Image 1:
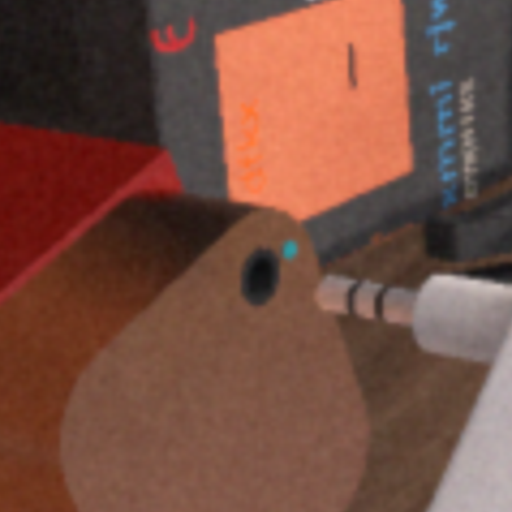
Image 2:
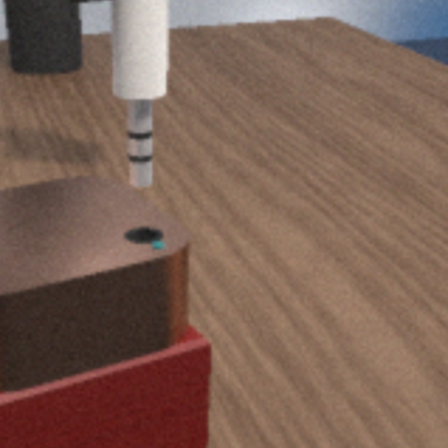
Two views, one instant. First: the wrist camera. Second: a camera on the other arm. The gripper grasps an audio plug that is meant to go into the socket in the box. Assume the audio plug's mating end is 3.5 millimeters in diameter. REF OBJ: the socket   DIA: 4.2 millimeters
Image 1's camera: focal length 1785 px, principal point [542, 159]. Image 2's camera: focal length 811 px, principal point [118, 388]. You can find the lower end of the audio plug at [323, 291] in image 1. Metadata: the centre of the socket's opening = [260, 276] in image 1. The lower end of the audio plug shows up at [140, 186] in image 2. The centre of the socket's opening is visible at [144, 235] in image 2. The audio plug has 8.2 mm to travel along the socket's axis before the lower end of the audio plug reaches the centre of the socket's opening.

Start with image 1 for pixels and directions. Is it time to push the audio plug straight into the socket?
Yes. It's lined up and straight, so push it straight in.
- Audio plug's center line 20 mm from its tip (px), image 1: [486, 322]
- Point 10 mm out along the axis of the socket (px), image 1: [335, 291]
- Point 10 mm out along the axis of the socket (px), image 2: [143, 174]
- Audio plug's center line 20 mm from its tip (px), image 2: [139, 48]
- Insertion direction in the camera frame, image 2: [0.03, 0.83, 0.56]
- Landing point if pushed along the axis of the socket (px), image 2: [141, 236]
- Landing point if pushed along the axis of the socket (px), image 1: [262, 279]
